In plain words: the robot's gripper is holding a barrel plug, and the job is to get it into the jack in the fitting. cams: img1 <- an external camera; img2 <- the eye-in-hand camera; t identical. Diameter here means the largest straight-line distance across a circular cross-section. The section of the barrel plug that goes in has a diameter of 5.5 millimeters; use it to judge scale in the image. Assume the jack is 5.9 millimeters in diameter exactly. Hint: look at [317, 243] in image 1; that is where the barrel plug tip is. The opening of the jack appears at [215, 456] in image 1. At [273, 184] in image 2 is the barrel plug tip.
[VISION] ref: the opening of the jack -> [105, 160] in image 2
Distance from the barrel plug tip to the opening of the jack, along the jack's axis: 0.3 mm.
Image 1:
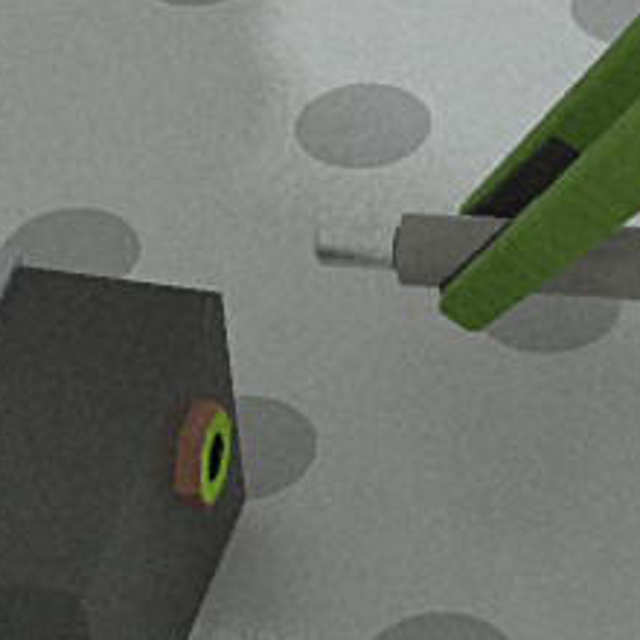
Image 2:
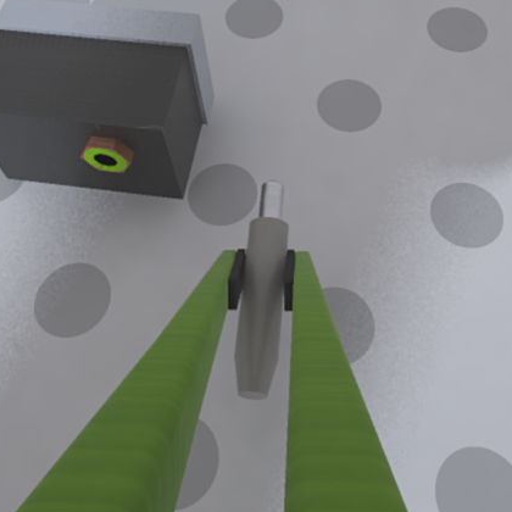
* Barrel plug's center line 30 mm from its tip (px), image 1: [554, 258]
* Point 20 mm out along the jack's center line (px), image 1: [381, 481]
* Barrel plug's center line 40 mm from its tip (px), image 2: [256, 354]
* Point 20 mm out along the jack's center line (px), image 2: [79, 235]
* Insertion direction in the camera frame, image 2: [0.15, -0.80, 0.58]
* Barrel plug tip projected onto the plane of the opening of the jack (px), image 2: [273, 183]
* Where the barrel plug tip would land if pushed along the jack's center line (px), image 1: [315, 243]

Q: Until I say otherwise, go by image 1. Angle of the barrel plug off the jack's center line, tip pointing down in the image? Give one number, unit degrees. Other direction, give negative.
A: 4

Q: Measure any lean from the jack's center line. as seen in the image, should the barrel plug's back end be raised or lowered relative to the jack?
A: it should be lowered.

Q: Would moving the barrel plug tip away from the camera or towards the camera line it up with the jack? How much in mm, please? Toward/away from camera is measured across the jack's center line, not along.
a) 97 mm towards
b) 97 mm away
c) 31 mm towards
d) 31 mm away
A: c

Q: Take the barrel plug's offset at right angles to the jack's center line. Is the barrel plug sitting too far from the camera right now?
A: Yes

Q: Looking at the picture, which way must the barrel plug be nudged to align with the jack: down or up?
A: Down

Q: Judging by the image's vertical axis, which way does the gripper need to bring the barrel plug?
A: Down

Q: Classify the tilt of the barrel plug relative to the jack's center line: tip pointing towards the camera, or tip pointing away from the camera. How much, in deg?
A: Towards, 2 degrees

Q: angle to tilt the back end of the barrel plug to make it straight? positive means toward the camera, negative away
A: +2°
